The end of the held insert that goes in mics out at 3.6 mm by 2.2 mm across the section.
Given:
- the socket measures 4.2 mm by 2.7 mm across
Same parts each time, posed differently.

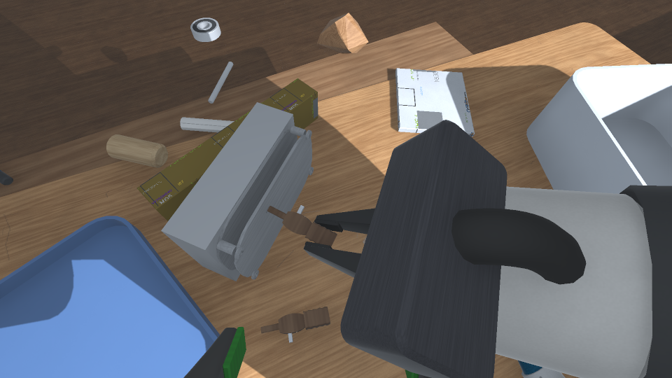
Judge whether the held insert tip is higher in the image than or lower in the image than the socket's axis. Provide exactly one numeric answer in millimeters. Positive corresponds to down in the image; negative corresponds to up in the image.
-1.0
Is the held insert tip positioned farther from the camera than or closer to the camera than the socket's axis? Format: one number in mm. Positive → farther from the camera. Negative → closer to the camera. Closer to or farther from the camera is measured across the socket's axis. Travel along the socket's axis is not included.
-0.7
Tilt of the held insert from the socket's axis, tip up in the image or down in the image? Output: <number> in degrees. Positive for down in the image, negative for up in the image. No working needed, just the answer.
-5.6

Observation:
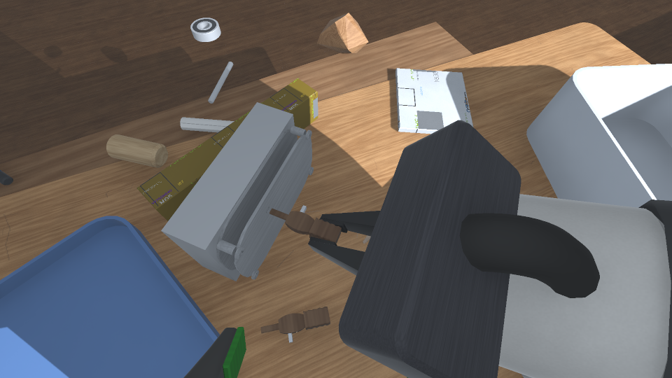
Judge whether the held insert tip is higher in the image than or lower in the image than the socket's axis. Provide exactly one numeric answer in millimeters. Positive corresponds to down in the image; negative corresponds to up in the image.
0.0
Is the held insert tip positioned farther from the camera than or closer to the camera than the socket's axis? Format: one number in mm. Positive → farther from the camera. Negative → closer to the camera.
0.0
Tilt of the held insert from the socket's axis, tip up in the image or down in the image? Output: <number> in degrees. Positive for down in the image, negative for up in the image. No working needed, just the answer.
0.0

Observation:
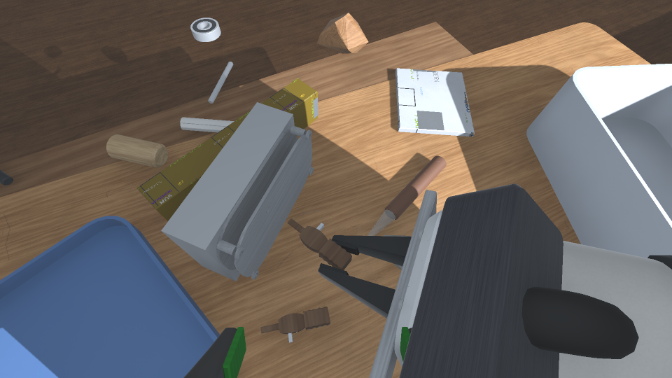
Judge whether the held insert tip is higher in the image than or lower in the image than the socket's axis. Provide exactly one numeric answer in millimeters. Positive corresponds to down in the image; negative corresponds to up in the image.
1.3
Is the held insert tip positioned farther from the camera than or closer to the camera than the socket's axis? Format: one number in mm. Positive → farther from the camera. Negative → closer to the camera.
4.1
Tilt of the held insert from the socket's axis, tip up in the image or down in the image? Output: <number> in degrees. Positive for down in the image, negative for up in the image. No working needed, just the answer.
-14.2

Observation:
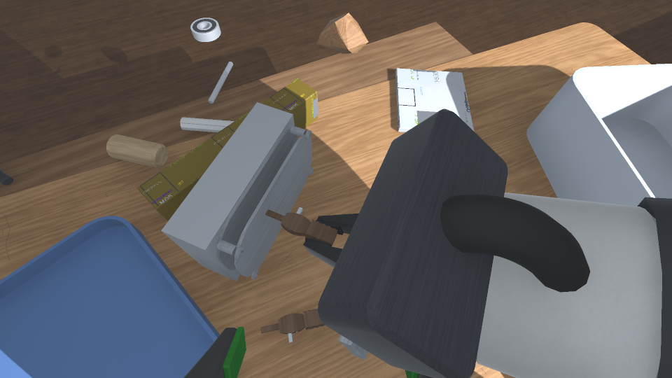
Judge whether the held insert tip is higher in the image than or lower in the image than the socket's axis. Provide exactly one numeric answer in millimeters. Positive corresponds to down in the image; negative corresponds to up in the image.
1.4
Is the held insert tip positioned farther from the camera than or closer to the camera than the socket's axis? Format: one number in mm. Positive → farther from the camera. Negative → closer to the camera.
-0.8
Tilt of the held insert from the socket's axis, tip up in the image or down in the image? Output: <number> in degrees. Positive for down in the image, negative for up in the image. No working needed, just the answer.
-0.7

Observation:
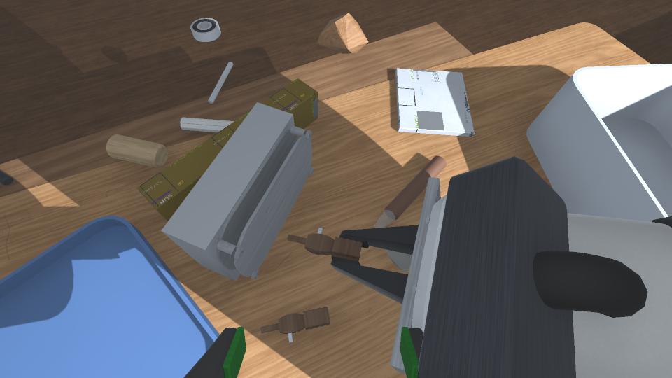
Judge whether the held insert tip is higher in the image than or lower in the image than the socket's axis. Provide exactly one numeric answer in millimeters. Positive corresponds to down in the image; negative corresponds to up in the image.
10.0
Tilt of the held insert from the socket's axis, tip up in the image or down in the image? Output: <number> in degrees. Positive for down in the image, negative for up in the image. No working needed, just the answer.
9.4

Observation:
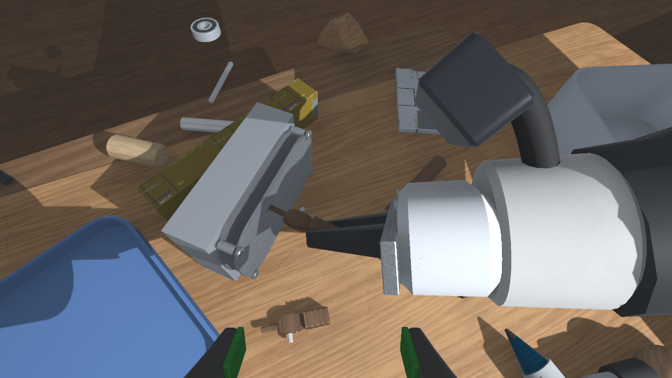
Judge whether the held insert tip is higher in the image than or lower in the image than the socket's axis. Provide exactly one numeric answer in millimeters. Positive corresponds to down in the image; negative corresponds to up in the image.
-1.9
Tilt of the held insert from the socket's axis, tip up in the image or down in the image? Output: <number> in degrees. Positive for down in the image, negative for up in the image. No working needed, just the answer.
-3.4
